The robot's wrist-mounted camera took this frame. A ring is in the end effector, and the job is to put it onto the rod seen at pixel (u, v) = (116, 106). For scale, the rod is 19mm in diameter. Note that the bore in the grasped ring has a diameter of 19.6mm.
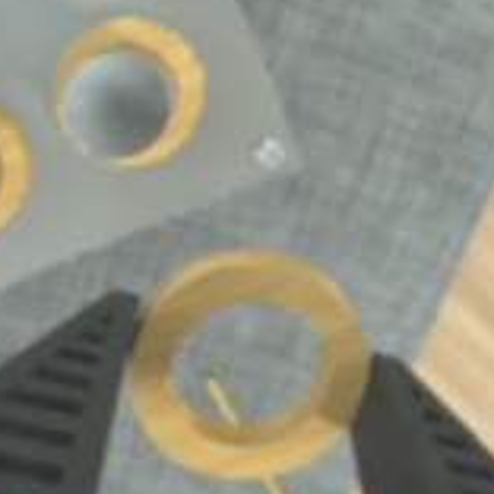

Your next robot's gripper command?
Tilt the ring's back end 5.9 deg to the left, pivoting on its leading end. Move the ring 21.3 mm to the left and 24.1 mm toward the top of the picture. Then slide it straight on.
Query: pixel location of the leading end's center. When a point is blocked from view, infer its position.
(245, 357)
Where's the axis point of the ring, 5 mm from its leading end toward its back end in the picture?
(250, 375)
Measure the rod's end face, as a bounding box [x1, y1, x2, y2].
[62, 53, 171, 159]
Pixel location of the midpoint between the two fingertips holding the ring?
(248, 360)
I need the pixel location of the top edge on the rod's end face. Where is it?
(114, 53)
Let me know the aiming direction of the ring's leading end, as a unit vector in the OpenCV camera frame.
[-0.09, -0.51, 0.86]
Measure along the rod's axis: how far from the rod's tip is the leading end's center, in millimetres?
Can't tell exactly from nearly end-on: roughly 42 to 58 mm. A look from the side would help.
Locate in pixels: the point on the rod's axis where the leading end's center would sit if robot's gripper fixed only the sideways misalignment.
(66, 170)
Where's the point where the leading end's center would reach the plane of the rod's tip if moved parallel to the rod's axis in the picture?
(238, 237)
